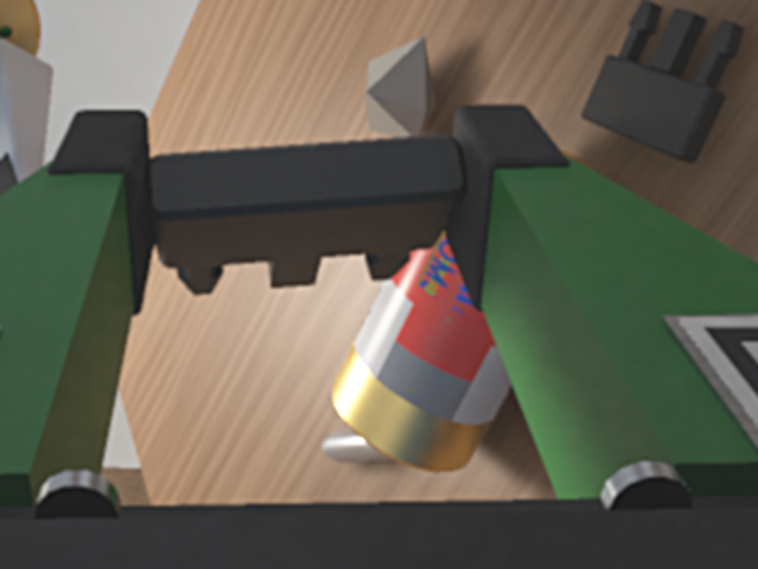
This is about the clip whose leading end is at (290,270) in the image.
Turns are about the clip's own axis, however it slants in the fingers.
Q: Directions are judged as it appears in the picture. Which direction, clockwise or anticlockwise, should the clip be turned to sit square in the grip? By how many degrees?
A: Clockwise, 4 deg
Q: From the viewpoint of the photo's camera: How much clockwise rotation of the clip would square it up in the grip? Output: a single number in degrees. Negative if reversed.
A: 4
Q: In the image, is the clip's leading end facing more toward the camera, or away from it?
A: Away
